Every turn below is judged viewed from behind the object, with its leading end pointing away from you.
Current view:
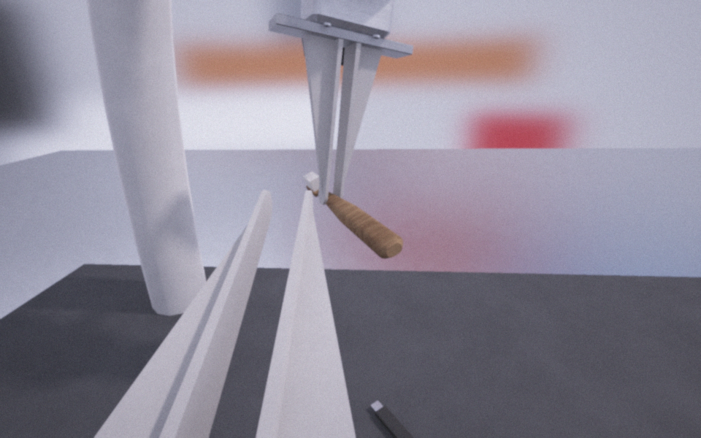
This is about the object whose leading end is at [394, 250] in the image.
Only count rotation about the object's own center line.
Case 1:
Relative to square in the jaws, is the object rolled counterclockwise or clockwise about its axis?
clockwise
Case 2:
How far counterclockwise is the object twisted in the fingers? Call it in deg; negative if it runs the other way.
-30
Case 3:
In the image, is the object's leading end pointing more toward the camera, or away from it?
toward
